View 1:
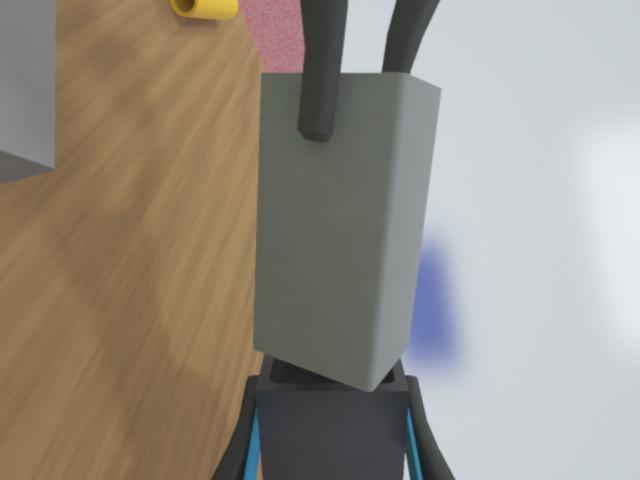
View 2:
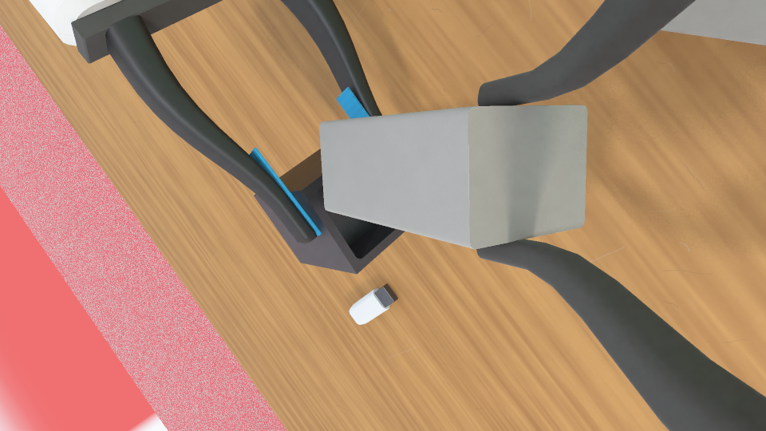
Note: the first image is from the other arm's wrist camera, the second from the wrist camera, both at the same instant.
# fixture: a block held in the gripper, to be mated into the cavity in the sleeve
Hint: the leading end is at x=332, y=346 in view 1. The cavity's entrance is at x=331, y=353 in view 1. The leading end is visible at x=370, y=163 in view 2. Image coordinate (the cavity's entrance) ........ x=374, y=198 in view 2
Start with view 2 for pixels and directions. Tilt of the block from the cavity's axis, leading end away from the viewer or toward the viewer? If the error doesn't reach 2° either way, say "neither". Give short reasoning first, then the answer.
If it were straight, the block would be seen about 31° from end-on
It's seen about 30° from end-on
Its rear end leans 31 - 30 = 1° toward the viewer, so its leading end points away from the viewer
Answer: neither
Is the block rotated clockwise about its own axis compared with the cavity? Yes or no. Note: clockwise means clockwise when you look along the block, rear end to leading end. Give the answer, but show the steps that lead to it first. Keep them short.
Across its leading end, its midline runs from x=368, y=120 to x=372, y=205
Matched to the cavity, that would run from x=350, y=126 to x=389, y=198
So it's rolled about 29° clockwise
Answer: yes
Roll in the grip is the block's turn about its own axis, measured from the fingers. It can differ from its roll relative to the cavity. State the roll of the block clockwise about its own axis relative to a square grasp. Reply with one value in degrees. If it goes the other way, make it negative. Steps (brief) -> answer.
Across its leading end, its midline runs from x=368, y=120 to x=372, y=205
Square in the fingers, that would run from x=371, y=120 to x=370, y=205
So it's rolled about 4° anticlockwise
Answer: -4
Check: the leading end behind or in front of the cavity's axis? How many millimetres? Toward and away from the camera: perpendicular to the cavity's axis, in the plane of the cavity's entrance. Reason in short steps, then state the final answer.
View 2: leading end at x=370, y=163, cavity at x=374, y=198
View 1: leading end at x=332, y=346, cavity at x=331, y=353
Let g be the gap along the axis, d the offset away from view 2's camera, and s the offset downward in view 2
s ≈ -12.2 mm
In view 2 it looks -0.4 mm out along the axis: 0.52 g + 0.86 d + 0.06 s = -0.4
In view 1 it looks 1.8 mm out along the axis: 0.83 g + 0.26 d + 0.5 s = 1.8
Solving: g = 11.6 mm, d = -6.6 mm
Answer: in front, 6.6 mm
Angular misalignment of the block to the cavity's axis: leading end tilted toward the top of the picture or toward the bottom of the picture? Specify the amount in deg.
up, 7°
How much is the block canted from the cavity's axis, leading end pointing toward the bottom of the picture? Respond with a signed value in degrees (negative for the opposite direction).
-7
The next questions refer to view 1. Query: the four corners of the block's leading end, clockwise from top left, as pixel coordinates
x=250, y=348, x=304, y=313, x=409, y=345, x=371, y=393
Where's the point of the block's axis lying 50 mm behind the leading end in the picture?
x=346, y=171
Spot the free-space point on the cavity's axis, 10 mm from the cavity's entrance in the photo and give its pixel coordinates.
x=331, y=326
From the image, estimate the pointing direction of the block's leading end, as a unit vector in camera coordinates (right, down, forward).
[-0.07, 0.97, 0.25]
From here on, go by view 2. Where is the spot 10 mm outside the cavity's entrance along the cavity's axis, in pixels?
x=388, y=197
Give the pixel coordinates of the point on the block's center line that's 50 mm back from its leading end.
x=467, y=169
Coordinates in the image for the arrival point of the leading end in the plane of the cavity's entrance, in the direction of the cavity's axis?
x=354, y=166
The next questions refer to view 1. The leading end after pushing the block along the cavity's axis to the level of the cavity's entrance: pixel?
x=332, y=380
